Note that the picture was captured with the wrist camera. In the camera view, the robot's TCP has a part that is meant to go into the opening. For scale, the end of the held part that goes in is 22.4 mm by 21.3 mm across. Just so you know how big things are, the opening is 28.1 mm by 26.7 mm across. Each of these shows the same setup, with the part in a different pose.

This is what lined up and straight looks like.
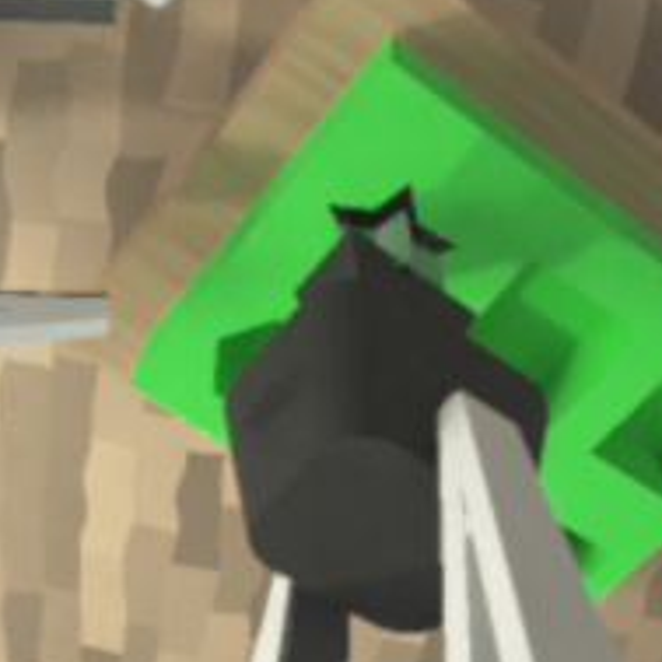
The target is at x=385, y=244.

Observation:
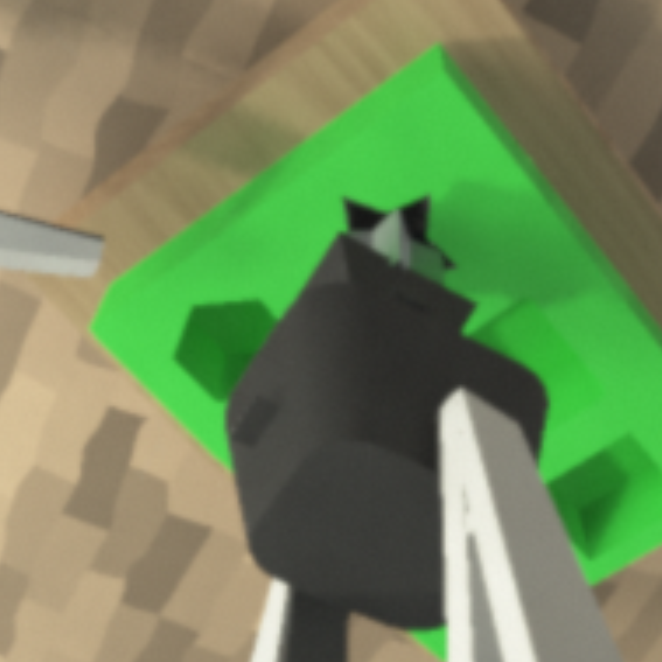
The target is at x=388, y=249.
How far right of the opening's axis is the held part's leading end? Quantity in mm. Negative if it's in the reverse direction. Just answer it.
-0.7

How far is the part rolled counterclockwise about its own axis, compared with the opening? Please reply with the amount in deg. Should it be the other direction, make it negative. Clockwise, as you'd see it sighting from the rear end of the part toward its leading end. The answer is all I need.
+22

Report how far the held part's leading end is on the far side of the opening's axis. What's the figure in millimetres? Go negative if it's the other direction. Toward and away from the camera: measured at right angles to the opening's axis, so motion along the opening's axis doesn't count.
+0.7

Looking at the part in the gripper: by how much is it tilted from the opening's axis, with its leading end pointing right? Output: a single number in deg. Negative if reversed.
0

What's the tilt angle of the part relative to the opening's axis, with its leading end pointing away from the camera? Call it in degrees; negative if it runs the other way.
0
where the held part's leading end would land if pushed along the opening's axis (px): x=385, y=252

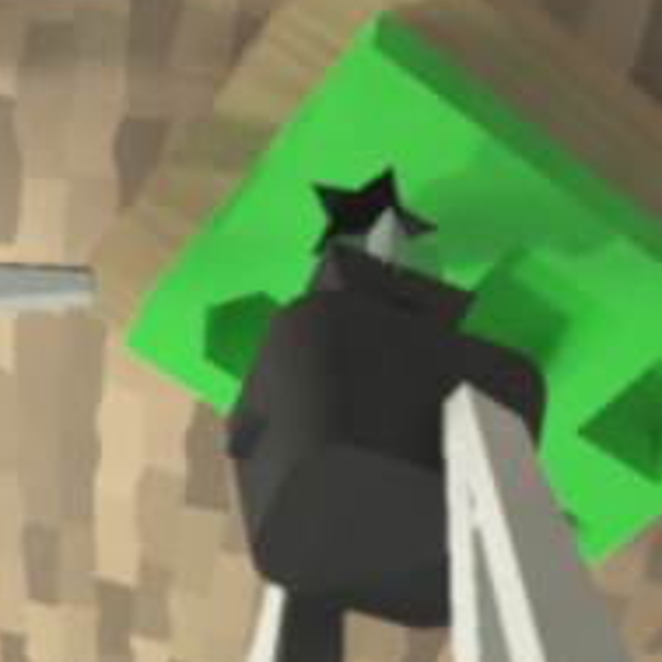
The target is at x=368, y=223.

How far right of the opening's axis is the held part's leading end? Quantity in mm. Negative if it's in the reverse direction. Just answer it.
+4.6

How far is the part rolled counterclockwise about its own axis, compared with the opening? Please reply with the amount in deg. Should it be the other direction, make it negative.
+15

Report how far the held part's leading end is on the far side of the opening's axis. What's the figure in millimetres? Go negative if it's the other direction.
+2.7

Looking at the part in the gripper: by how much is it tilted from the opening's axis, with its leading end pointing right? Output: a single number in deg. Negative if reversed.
-4

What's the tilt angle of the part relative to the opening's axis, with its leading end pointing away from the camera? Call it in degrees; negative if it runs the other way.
+6
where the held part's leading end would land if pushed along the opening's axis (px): x=387, y=238

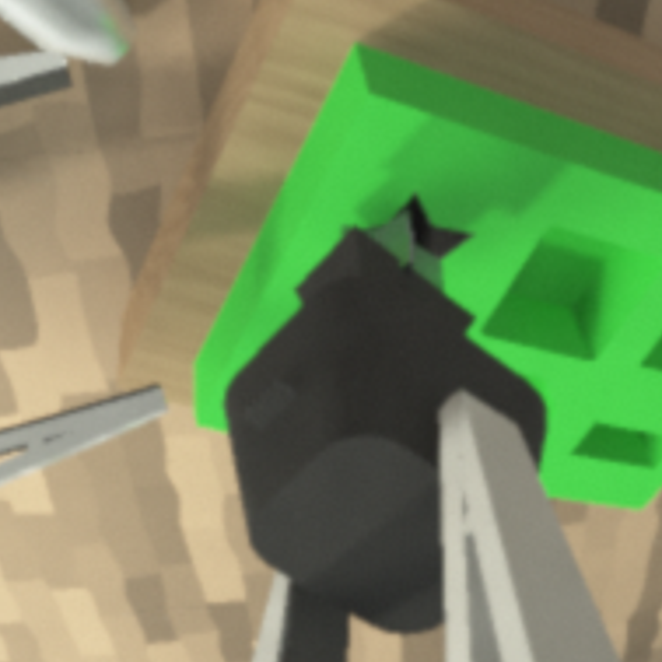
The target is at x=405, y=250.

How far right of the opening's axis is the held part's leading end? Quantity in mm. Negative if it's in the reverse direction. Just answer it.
-4.3

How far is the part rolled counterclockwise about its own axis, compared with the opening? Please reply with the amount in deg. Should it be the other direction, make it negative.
-16

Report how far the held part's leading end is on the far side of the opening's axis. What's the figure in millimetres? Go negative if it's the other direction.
-4.3

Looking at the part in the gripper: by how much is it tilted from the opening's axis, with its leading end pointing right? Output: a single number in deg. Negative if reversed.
+5

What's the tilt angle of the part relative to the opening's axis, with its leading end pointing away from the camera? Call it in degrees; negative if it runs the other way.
+13
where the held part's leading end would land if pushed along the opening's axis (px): x=382, y=240

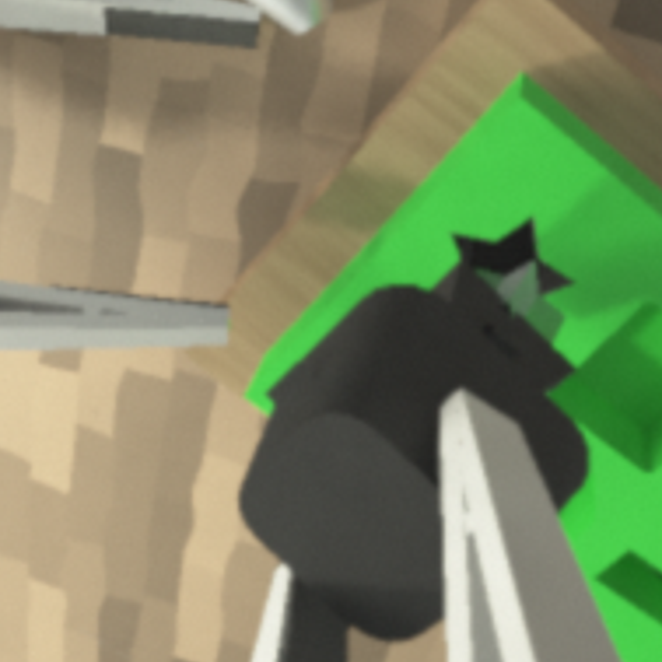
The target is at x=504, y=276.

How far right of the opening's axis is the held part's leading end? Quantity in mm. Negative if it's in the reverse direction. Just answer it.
+2.2

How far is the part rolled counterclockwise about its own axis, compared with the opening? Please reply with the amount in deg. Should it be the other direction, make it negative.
-1

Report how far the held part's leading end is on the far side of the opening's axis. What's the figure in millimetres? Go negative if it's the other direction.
+1.8

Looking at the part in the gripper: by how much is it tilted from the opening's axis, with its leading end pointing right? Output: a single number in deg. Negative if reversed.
+11

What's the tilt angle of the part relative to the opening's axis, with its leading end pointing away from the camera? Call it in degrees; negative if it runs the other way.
+3
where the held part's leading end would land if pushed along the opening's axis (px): x=514, y=284

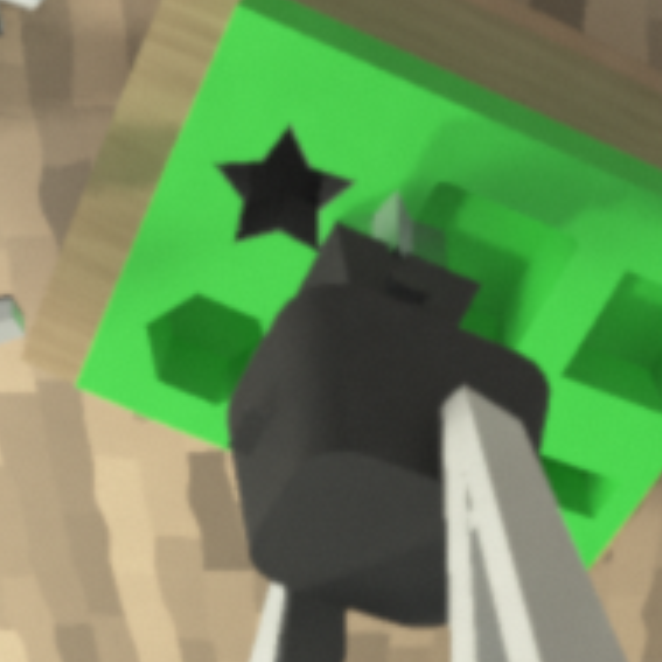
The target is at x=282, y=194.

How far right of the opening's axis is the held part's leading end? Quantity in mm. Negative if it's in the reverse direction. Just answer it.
+22.6

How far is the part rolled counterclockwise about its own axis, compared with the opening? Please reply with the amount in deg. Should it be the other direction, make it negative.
-1

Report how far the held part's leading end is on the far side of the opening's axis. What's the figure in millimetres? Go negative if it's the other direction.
+7.1

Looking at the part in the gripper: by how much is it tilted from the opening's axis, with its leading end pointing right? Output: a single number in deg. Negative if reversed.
0

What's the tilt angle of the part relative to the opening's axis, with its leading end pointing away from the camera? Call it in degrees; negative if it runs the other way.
-3
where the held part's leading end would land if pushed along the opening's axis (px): x=388, y=236

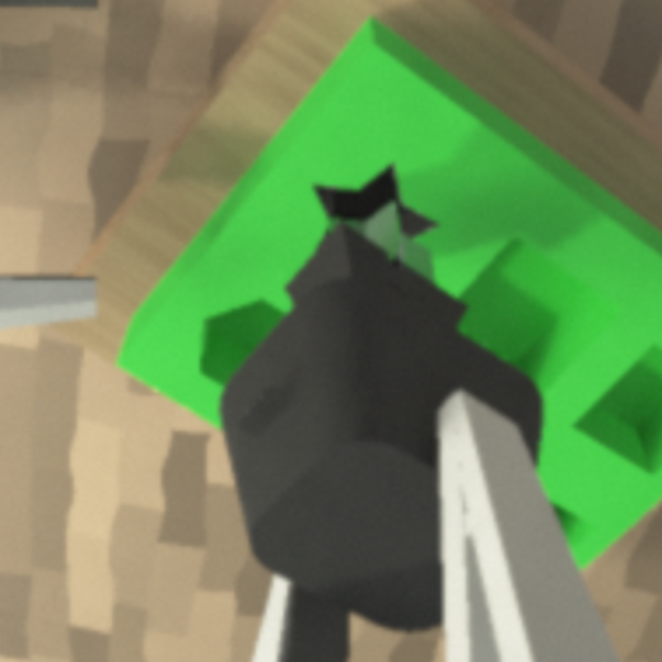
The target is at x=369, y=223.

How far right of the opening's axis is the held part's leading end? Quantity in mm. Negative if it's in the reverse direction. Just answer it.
+0.9

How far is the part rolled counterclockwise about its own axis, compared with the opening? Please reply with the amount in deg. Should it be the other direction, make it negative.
0

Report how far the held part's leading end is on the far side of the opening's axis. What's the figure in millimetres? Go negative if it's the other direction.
+0.7

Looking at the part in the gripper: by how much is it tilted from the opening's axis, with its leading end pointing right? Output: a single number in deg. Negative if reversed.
0

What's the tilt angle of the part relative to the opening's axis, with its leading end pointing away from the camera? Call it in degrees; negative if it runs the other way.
0
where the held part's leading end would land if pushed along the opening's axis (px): x=373, y=226

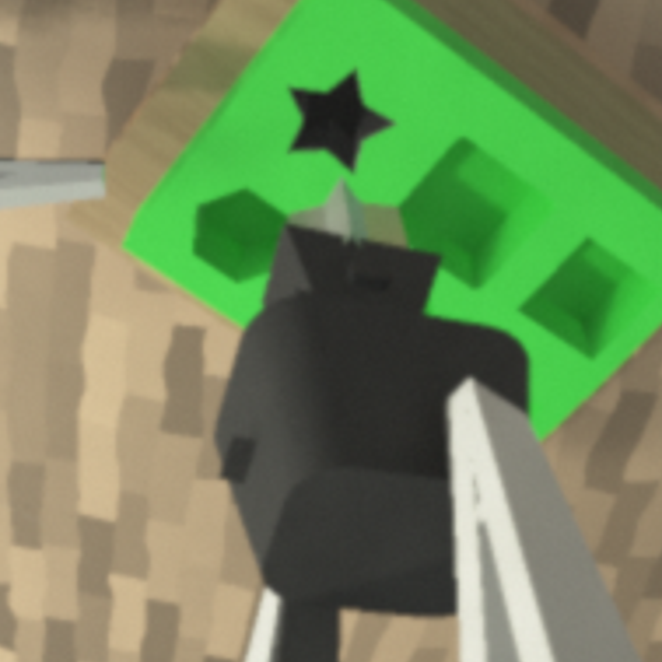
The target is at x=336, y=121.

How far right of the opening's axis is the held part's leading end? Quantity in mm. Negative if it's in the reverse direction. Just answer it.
+3.4

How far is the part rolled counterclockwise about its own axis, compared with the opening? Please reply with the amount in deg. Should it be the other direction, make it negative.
+21

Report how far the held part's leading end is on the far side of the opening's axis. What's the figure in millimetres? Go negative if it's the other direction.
-0.8

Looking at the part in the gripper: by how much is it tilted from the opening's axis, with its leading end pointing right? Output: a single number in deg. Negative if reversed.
-6

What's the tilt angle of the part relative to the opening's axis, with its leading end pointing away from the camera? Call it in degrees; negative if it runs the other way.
-3
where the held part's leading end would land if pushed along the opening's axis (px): x=350, y=119
